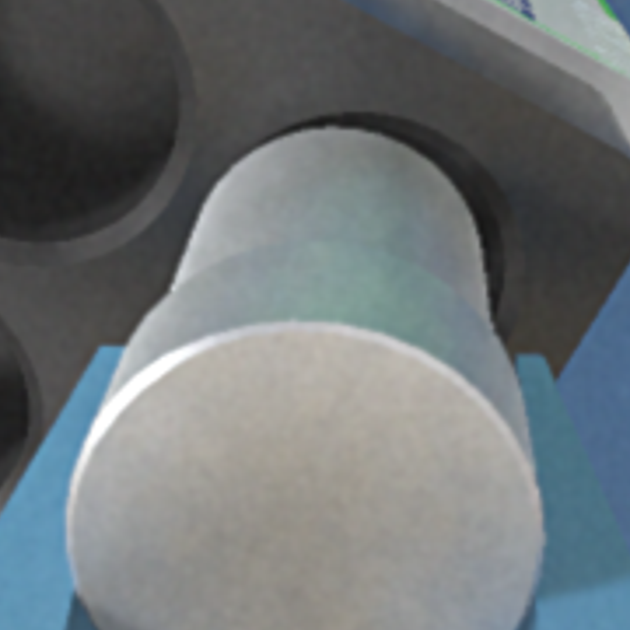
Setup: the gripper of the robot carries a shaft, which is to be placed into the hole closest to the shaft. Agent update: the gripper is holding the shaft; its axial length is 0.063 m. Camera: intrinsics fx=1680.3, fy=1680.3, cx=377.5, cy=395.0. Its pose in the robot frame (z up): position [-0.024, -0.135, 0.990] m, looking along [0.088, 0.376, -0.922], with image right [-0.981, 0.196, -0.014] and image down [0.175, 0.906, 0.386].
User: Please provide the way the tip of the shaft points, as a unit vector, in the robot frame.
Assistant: [0.00, 0.00, -1.00]
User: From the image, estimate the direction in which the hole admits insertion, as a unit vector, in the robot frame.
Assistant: [0.00, 0.00, -1.00]
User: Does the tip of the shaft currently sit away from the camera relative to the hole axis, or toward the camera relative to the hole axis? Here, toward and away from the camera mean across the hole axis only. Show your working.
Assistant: Tip at [336, 265], hole at [359, 275]
Gap along the axis ≈ 2.6 mm
Pushed straight in, it lands at [337, 257]
Its miss has a component of 15.0 px toward the camera
Scale that way ≈ 9.02 px/mm
Offset = 15.0 / 9.02 = 1.7 mm
Answer: toward
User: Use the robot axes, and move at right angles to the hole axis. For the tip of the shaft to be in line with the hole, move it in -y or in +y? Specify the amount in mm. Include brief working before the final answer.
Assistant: Move right ≈ 2.5 mm, along [-0.96, 0.29, 0.00]
Move away from the camera ≈ 1.7 mm, along [0.29, 0.96, 0.00]
y: 2.5 × 0.29 + 1.7 × 0.96 = 2.4 mm
Answer: +y, 2.4 mm
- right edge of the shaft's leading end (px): [460, 277]
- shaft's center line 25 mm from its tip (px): [326, 353]
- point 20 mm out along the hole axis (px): [354, 342]
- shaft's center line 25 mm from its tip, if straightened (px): [326, 353]
